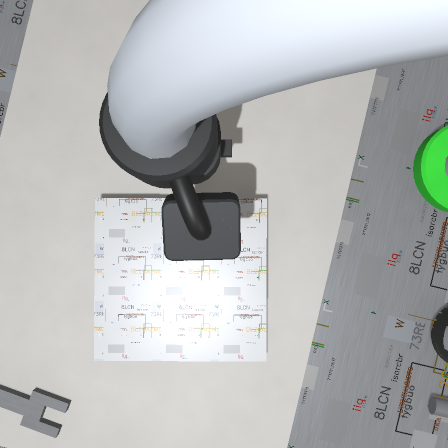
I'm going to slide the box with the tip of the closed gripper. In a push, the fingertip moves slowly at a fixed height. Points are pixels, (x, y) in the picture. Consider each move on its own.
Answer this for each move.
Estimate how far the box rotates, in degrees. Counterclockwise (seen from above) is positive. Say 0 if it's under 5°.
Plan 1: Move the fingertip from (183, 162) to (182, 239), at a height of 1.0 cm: 0
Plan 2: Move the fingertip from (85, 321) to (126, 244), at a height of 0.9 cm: -17
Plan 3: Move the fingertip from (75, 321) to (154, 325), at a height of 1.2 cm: 20
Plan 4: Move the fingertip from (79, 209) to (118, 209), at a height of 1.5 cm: -9
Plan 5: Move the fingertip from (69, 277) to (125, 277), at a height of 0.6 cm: 0
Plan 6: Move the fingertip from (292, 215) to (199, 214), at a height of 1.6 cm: 25
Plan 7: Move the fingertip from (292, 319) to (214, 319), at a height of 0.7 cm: -16
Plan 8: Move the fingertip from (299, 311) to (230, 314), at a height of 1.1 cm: -11
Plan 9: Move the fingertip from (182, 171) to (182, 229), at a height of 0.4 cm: 0
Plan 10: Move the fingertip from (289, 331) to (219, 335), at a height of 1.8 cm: -17
